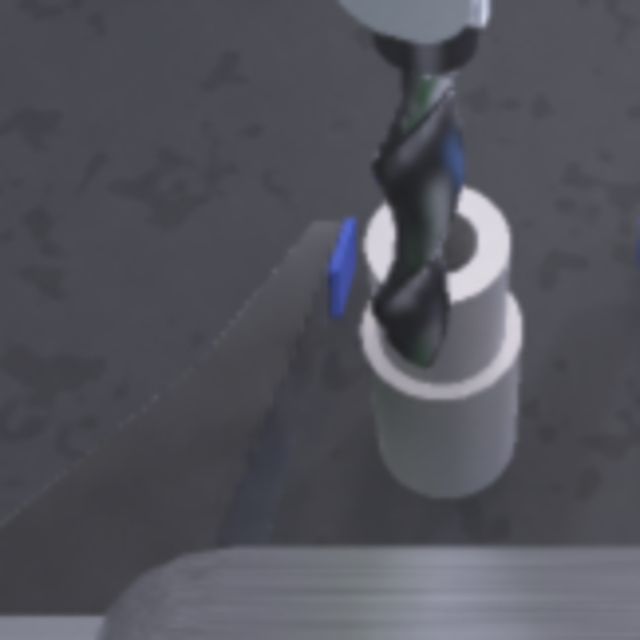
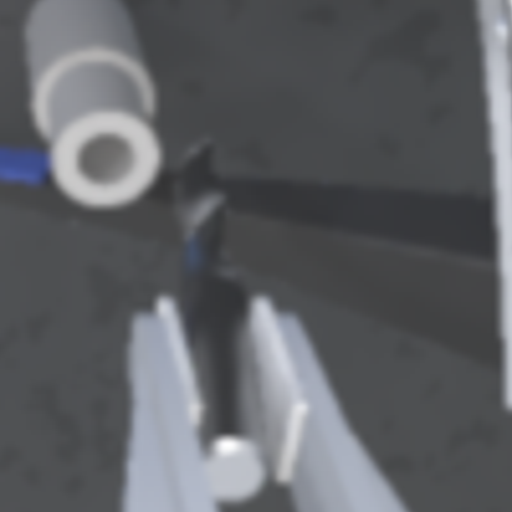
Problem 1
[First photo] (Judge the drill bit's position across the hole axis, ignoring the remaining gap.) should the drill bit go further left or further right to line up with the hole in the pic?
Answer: further right
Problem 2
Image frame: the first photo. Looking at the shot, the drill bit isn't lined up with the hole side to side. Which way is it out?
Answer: Left
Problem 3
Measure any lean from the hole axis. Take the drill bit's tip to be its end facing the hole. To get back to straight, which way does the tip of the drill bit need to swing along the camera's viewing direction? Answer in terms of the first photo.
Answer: Away from the camera
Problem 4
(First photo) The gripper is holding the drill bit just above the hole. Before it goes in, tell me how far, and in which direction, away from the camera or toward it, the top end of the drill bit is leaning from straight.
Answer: 5 degrees, away from the camera
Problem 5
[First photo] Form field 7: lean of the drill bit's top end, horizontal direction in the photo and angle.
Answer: Right, 5°
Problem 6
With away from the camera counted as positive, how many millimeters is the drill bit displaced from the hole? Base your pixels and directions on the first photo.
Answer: -13.9 mm
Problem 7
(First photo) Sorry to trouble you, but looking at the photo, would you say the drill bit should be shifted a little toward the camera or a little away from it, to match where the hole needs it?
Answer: away
